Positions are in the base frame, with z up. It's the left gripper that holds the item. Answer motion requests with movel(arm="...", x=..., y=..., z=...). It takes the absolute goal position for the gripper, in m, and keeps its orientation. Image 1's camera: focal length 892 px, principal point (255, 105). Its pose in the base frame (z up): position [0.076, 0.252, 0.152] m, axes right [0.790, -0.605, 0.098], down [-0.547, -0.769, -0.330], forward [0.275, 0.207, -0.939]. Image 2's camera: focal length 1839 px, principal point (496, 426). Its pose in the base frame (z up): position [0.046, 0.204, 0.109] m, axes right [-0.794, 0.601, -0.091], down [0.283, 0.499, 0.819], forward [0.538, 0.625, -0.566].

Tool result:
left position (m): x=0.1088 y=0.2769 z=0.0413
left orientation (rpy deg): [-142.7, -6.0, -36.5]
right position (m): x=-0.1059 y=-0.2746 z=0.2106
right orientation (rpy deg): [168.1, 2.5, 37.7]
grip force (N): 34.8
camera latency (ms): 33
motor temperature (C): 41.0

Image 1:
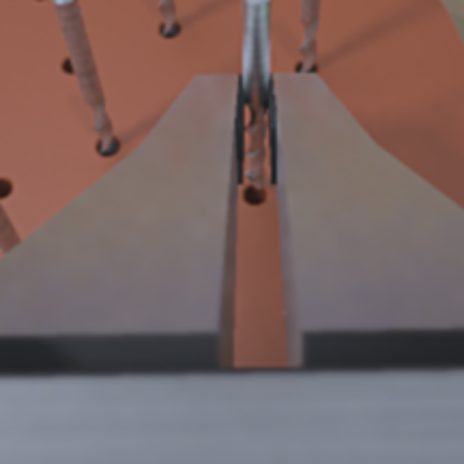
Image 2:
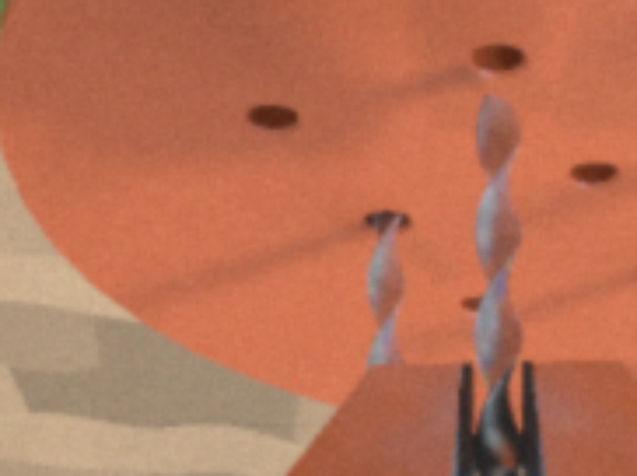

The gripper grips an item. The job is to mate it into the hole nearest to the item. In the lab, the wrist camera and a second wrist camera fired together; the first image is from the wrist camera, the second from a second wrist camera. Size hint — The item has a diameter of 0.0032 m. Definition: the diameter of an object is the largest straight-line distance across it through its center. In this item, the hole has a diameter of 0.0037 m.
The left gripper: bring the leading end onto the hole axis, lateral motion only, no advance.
movel(arm="left", x=0.1084, y=0.2764, z=0.0415)

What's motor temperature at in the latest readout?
41.0 C
